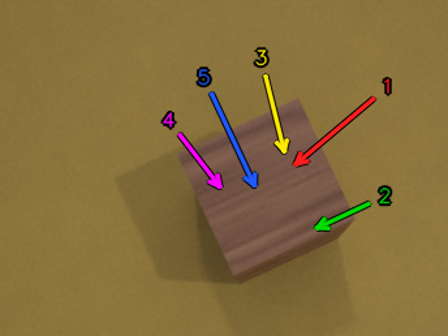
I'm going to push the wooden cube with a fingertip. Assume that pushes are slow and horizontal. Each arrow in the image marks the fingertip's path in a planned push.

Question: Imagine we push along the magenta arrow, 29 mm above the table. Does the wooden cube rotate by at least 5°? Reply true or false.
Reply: true
